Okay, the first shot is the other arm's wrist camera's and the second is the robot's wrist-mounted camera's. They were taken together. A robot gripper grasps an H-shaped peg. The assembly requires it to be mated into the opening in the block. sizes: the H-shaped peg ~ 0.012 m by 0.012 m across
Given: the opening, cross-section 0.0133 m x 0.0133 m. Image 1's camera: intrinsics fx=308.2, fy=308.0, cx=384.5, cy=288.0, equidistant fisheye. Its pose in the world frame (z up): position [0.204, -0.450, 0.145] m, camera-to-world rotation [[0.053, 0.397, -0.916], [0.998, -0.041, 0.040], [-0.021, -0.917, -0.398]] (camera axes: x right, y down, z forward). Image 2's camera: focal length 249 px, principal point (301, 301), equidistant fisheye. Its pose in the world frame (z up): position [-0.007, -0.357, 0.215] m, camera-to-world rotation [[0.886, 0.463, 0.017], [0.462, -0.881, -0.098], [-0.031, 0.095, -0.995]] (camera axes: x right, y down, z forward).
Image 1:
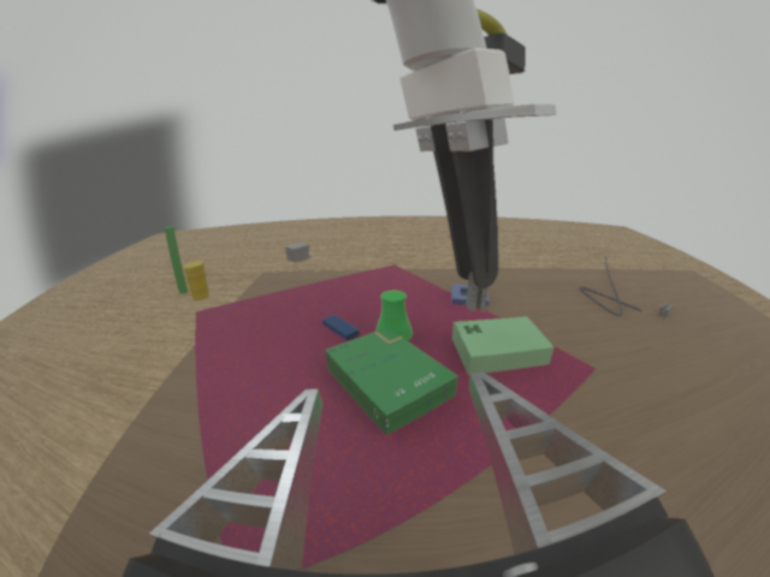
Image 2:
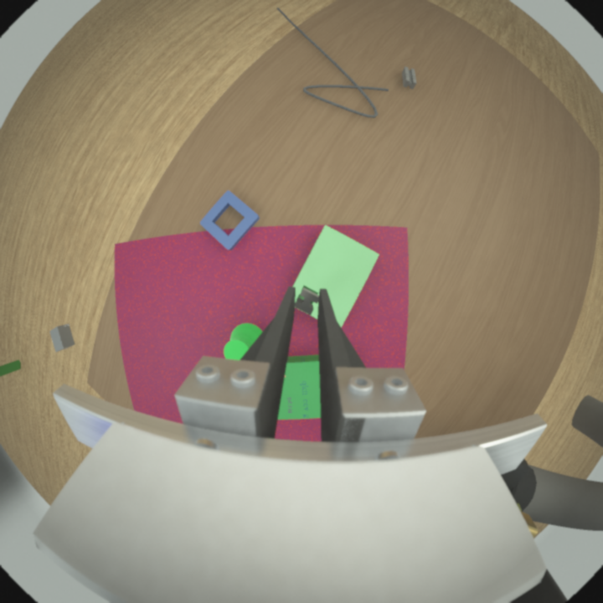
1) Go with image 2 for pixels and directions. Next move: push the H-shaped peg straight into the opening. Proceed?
Yes. It's lined up and straight, so guide it straight in.
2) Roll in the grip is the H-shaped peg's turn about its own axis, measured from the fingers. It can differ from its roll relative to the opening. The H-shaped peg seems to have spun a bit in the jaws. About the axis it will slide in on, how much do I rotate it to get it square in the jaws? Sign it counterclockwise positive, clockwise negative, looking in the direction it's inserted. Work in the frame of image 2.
24.2°
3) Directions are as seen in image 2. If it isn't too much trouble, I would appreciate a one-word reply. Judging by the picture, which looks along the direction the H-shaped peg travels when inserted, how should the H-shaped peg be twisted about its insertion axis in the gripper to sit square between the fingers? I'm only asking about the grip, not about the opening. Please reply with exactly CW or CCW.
CCW
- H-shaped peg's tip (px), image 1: (475, 307)
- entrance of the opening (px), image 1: (472, 329)
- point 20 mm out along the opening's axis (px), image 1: (475, 307)
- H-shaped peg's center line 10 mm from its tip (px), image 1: (476, 295)
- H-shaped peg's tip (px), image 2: (307, 298)
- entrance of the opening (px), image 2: (307, 296)
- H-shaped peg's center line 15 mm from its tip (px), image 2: (306, 300)
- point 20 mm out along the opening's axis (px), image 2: (307, 298)
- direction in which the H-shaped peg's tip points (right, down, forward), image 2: [0.03, -0.09, 1.00]
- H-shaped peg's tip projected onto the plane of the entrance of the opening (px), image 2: (307, 296)
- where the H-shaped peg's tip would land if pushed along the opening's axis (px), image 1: (472, 329)
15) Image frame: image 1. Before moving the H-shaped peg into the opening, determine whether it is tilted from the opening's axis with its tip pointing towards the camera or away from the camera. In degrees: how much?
0.1° towards
